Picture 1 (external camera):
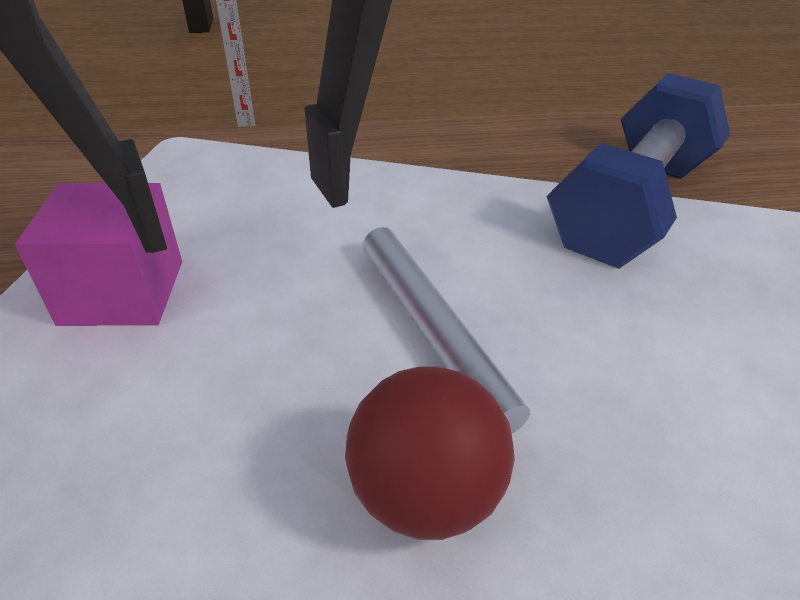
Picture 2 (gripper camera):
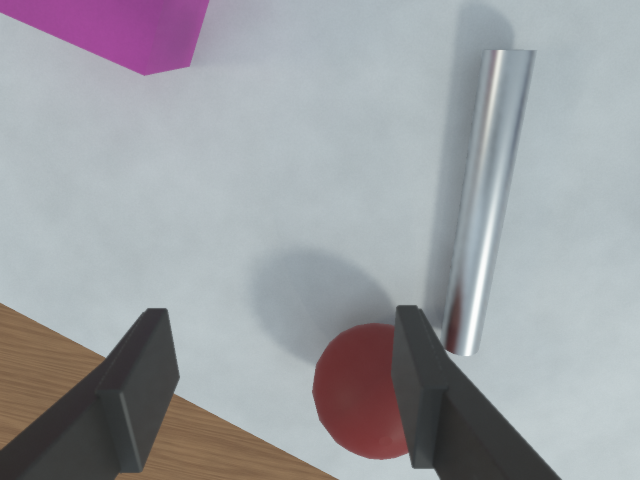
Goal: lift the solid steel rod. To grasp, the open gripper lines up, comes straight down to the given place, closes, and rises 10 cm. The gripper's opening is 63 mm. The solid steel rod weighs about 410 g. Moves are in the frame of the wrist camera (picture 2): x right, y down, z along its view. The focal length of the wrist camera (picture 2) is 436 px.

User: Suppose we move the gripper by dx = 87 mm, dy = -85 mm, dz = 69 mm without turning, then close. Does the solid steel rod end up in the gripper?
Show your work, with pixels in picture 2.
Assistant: Open fingertips: (421, 115) and (561, 114)
Their height above the table: 8 mm
Way in: clear.
The fingers overlap it by 14 mm from their tips.
Width at the pads: 20 mm
Once gripped, the pads press on it head-on.
Weight: about 410 g
Center of mass: (480, 218), 49 mm horizontally from the middle of where it's gripped
The pads can hold that.
Answer: Yes.

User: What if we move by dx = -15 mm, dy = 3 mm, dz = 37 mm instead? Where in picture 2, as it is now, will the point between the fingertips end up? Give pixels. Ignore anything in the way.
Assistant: (251, 326)

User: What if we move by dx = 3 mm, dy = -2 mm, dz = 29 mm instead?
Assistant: (300, 316)

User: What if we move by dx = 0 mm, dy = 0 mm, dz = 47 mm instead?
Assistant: (293, 314)

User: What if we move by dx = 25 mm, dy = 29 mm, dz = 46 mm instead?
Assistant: (357, 387)

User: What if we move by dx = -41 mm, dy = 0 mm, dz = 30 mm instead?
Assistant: (175, 323)

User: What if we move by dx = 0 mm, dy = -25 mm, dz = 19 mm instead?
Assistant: (288, 255)
